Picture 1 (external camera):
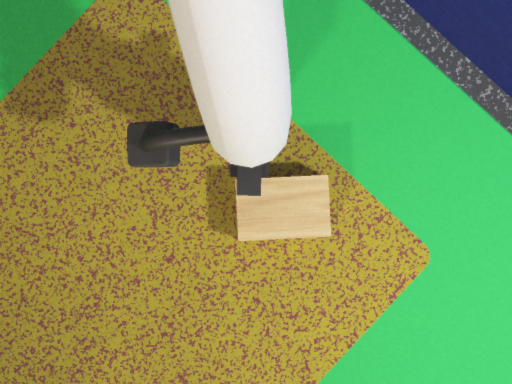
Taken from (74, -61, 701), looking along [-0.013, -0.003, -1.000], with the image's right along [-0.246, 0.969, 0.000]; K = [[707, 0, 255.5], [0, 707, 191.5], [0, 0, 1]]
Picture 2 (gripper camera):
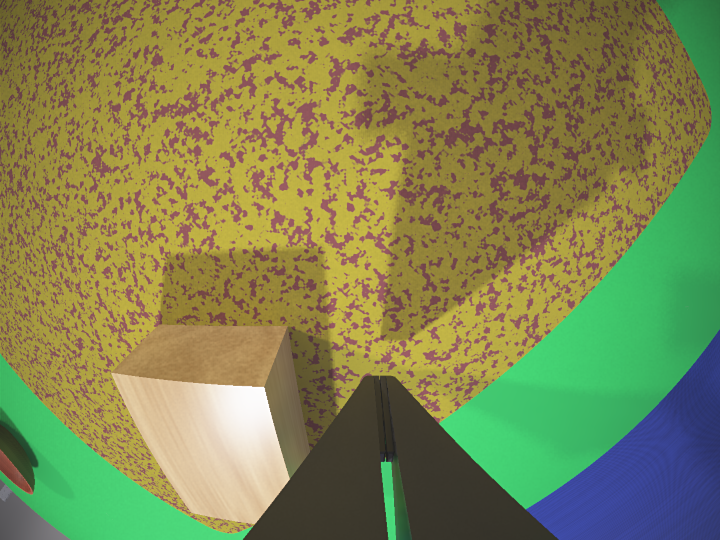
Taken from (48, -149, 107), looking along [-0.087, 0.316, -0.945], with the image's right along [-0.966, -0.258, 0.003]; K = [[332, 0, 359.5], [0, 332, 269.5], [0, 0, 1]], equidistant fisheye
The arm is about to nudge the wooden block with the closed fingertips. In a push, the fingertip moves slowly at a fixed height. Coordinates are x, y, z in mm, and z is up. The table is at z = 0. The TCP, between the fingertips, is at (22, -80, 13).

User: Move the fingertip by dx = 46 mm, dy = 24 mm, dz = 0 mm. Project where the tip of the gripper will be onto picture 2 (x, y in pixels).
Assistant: (245, 398)

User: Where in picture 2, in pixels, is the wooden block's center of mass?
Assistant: (229, 436)

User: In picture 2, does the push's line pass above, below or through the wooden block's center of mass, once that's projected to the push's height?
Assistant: Above it

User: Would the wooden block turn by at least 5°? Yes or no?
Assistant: Yes

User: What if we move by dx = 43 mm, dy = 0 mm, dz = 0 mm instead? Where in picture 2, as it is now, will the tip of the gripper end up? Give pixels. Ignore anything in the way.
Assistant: (259, 351)

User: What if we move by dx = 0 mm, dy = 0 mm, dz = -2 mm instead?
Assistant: (379, 376)

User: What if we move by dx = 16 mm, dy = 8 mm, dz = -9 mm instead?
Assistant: (331, 371)
